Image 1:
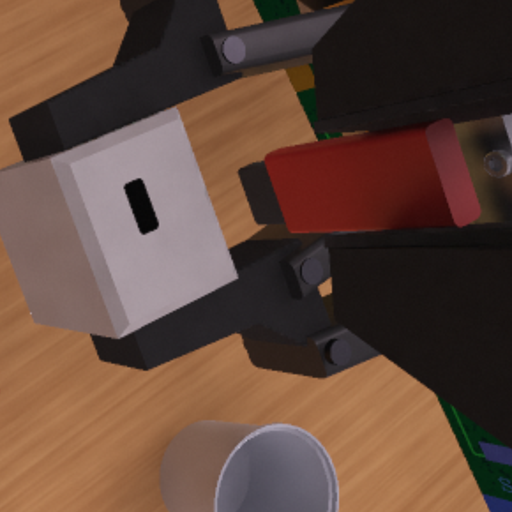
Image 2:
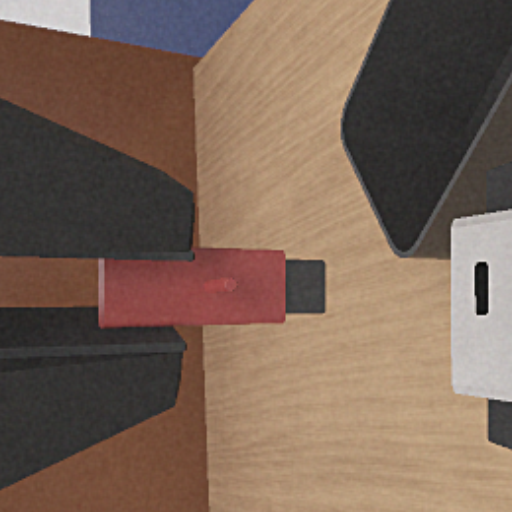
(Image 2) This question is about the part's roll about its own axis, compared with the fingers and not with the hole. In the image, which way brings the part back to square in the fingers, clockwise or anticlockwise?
clockwise
